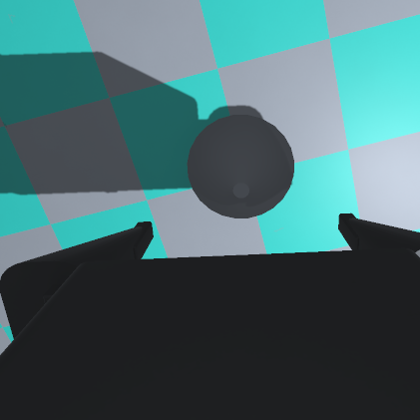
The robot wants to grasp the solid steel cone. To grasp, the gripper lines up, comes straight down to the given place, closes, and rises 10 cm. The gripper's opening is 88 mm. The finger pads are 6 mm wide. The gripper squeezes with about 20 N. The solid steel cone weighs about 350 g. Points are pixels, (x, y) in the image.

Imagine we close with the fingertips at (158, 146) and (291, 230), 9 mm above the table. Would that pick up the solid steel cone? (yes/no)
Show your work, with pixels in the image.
Way in: clear.
The fingers overlap it by 23 mm from their tips.
They meet a corner or a slope.
That's too steep for friction to hold.
Answer: no
